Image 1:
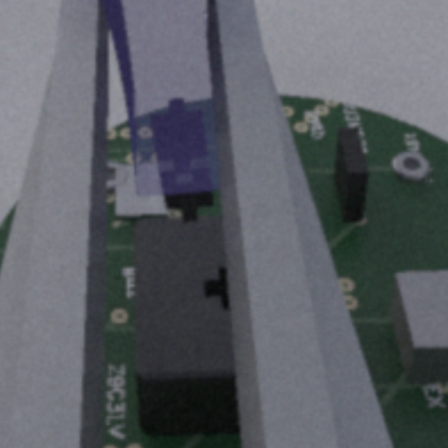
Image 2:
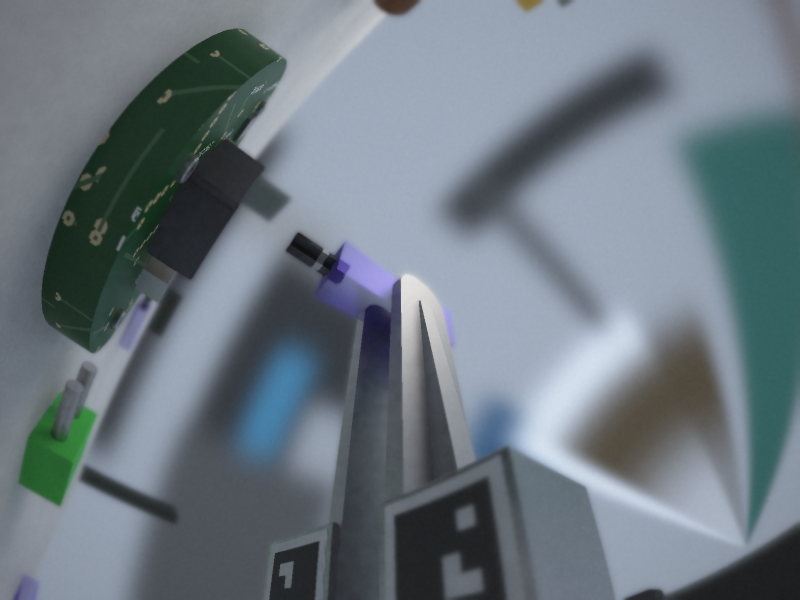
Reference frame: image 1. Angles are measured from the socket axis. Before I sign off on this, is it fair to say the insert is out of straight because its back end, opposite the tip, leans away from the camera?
No
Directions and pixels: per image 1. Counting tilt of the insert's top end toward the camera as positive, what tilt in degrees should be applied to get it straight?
-5.9°
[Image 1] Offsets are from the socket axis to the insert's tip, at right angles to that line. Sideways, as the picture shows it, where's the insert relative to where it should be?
Too far left
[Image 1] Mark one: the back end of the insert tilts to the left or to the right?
left
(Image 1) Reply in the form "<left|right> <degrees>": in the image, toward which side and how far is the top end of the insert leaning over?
left 4.7
